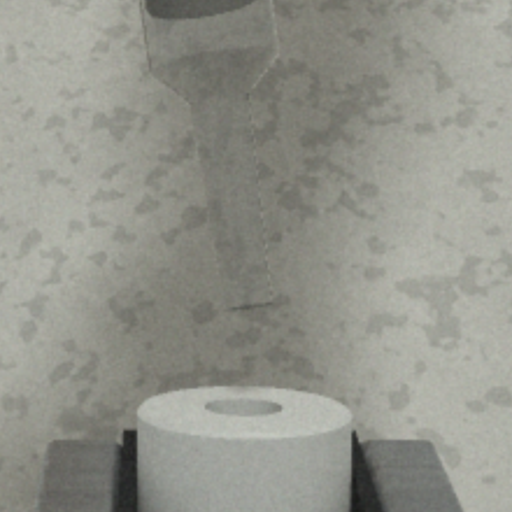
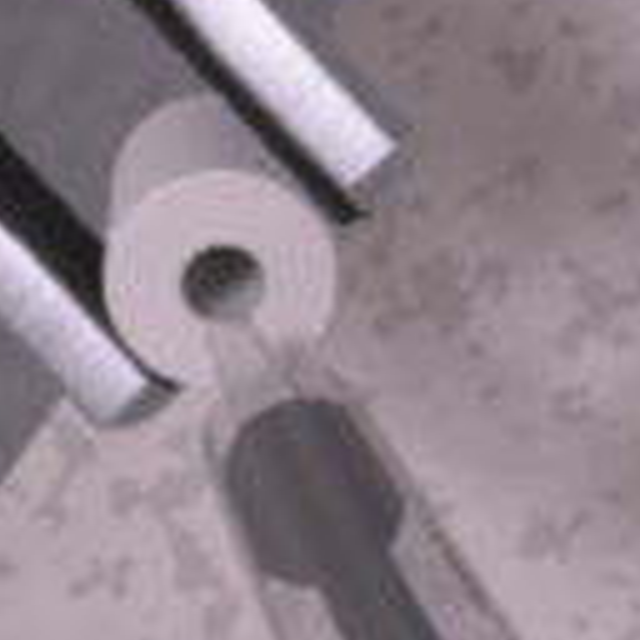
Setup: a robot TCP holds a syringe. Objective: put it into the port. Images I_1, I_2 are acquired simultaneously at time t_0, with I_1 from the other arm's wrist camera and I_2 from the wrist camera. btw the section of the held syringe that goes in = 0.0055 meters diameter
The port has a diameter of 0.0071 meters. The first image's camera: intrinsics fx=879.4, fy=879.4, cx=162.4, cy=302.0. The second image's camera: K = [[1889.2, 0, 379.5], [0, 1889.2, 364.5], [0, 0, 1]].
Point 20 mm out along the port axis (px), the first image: (245, 184)
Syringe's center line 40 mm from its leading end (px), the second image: (345, 554)
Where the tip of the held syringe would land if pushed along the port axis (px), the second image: (229, 297)
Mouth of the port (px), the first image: (243, 406)
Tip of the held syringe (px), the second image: (232, 339)

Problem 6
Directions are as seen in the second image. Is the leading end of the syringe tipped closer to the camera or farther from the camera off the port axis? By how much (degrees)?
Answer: Farther, 4 degrees
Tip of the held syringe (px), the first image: (248, 306)

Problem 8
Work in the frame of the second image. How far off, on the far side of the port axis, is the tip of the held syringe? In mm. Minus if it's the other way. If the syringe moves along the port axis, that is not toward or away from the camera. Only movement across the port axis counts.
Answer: +1

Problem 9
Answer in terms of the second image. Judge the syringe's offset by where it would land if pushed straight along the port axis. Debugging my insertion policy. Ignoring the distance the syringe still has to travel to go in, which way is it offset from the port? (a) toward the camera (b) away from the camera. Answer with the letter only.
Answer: b
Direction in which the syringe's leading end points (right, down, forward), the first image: [0.15, 0.99, 0.06]
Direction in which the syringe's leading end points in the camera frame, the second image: [-0.24, -0.33, 0.92]
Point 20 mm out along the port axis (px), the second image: (230, 384)

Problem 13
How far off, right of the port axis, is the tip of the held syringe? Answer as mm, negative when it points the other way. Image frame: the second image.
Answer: 0
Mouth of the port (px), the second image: (223, 284)
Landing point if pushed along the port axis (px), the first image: (247, 404)

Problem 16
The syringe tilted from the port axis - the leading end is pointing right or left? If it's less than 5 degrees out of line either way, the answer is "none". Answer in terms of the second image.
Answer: Left
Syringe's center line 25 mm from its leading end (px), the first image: (208, 29)
